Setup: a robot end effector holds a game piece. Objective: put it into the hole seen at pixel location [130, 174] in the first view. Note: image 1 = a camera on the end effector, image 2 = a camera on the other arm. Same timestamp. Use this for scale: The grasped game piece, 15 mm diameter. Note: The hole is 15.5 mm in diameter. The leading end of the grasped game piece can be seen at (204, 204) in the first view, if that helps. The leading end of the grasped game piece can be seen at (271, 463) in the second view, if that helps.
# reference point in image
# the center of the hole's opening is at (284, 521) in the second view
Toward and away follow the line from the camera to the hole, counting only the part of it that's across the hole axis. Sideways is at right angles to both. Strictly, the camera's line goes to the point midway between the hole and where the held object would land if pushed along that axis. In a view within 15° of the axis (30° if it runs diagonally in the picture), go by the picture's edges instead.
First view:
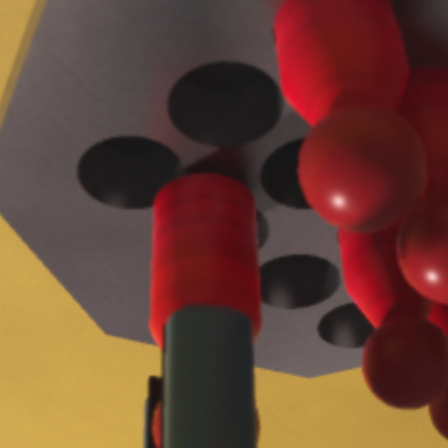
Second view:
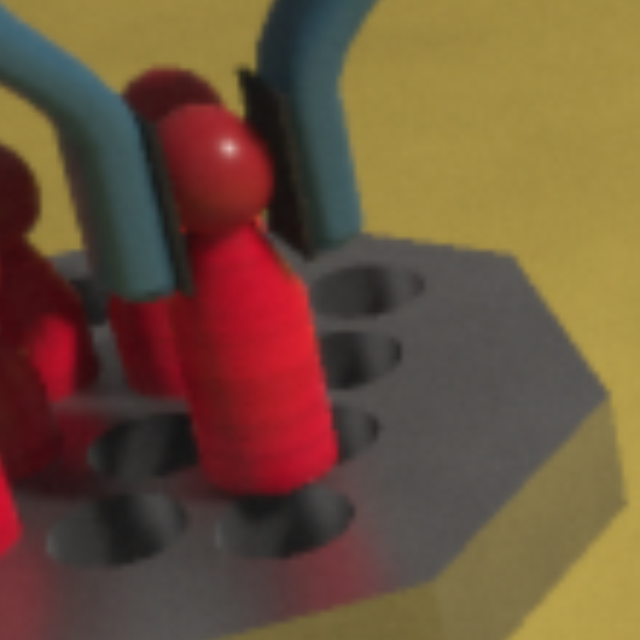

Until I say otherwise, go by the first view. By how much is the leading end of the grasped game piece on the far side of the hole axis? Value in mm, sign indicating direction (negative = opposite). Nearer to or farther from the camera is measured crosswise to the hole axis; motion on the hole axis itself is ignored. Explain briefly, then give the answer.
The first view: leading end at (204, 204), hole at (130, 174)
The second view: leading end at (271, 463), hole at (284, 521)
Let g be the gap along the axis, d the offset away from the first view's camera, and s the offset to the right in the first view
s ≈ 10.8 mm
In the first view it looks 3.9 mm out along the axis: 0.73 g + 0.69 d - 0.04 s = 3.9
In the second view it looks 0.3 mm across the axis (right is positive): 0.9 d - 0.43 s = 0.3
Solving: g = 0.7 mm, d = 5.5 mm
So: 5.5
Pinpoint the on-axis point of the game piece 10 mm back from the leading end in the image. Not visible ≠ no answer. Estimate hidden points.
(205, 259)
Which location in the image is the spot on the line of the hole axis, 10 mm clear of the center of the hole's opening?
(127, 227)
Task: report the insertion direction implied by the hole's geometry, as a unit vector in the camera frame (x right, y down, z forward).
[-0.01, -0.80, 0.60]
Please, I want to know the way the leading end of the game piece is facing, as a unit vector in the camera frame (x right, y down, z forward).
[0.00, -0.83, 0.56]
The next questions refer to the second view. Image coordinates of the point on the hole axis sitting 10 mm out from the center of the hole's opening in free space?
(264, 444)
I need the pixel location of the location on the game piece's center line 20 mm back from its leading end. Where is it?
(237, 305)
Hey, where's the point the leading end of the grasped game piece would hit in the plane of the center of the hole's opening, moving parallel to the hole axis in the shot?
(273, 468)
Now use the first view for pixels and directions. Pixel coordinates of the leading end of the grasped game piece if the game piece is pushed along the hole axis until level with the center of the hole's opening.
(204, 201)
